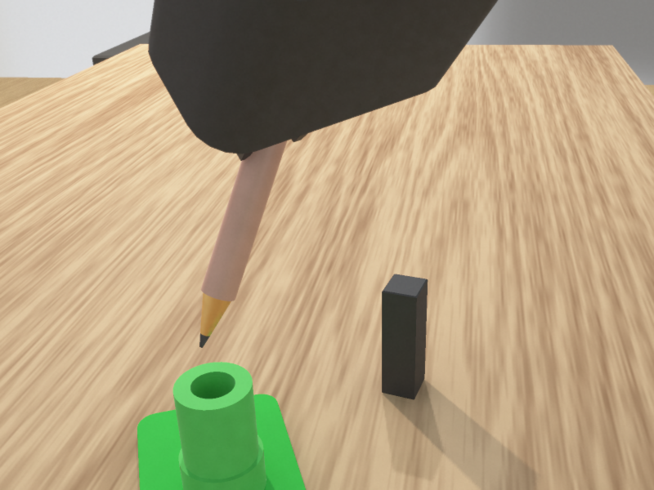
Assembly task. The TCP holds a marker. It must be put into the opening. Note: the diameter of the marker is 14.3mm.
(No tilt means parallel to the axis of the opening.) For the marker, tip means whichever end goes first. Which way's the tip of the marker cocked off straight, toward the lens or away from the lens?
Toward

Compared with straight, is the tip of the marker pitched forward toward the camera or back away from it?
The tip is pitched forward toward the camera.

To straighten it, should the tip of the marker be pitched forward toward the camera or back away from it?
The tip should be pitched back away from the camera.

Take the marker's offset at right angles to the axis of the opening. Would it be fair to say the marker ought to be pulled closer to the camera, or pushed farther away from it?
pulled

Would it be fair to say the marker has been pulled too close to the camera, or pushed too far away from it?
pushed

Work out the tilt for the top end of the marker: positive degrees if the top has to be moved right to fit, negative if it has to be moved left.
-23°

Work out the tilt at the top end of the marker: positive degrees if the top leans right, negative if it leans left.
+23°

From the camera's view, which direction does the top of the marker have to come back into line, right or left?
Left

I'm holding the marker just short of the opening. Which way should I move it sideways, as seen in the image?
Right.

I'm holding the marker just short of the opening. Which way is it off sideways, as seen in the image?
Left.

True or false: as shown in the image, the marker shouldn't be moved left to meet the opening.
True
